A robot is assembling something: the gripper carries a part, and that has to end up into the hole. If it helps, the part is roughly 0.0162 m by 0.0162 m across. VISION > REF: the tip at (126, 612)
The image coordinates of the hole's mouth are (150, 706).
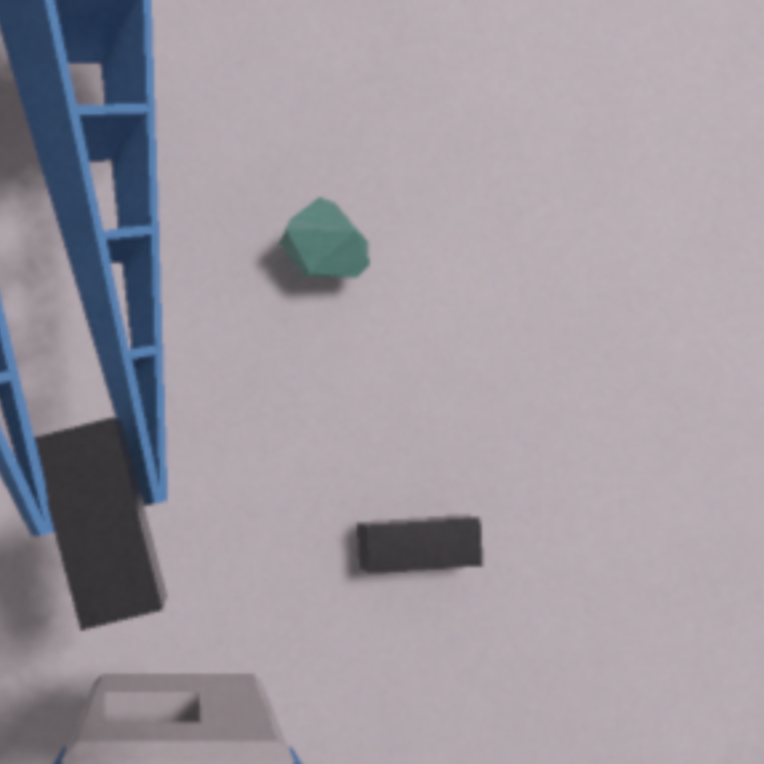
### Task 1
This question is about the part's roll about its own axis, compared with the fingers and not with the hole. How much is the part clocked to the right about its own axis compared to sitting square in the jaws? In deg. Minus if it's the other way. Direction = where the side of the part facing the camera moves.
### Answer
-28
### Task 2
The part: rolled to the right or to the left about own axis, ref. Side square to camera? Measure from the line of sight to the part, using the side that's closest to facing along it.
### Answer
Left
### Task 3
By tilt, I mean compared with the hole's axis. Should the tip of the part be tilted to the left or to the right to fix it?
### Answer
The tip should be tilted to the left.
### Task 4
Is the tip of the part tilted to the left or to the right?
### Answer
The tip is tilted to the right.
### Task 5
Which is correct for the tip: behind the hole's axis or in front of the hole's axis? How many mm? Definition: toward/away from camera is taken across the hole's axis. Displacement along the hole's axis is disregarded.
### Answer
Behind, 2 mm
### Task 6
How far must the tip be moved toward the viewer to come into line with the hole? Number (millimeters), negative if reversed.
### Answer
2
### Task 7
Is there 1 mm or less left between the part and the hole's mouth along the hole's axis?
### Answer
No
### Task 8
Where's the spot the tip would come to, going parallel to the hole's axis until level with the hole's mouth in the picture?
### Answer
(126, 704)
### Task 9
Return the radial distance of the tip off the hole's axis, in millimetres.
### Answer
5 mm
